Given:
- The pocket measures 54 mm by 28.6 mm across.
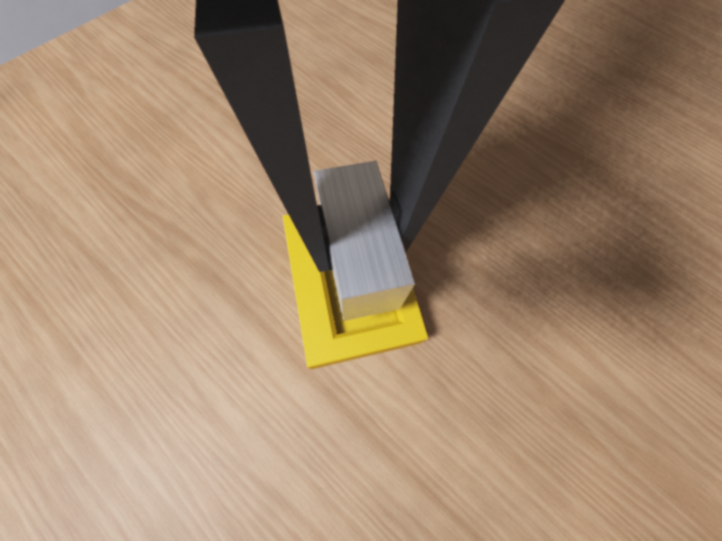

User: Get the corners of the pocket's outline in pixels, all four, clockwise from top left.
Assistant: (314, 227), (370, 216), (399, 319), (336, 334)

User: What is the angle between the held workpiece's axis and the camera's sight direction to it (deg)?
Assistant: 23 deg

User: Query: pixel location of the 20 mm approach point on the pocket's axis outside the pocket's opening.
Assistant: (355, 253)

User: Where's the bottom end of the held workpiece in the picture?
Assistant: (358, 260)

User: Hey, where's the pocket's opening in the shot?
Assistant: (354, 271)

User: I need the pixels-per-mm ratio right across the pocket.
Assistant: 2.1

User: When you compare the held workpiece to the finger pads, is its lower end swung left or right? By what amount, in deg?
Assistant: 0 deg

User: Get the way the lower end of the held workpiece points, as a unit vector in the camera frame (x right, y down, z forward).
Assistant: [-0.03, 0.36, 0.93]

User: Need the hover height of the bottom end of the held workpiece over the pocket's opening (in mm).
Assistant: 14.1 mm

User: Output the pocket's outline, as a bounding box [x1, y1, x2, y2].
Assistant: [314, 216, 399, 334]

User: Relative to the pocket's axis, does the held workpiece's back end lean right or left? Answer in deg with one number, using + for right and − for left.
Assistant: 0

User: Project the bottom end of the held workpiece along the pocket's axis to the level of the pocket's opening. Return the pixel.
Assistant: (357, 272)
